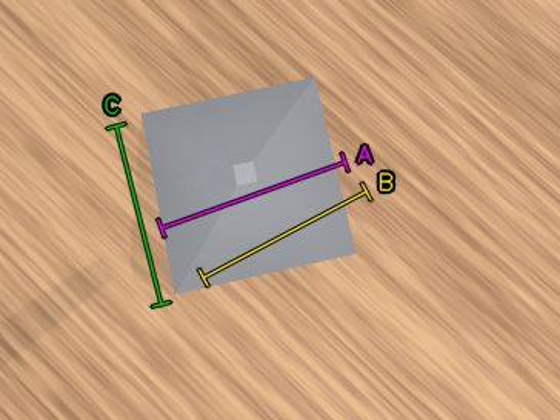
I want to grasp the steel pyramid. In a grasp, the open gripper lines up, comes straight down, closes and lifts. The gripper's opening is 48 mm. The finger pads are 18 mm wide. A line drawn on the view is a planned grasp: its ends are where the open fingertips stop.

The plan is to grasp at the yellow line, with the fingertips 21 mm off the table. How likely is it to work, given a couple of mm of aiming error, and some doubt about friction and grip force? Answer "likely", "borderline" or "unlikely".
unlikely
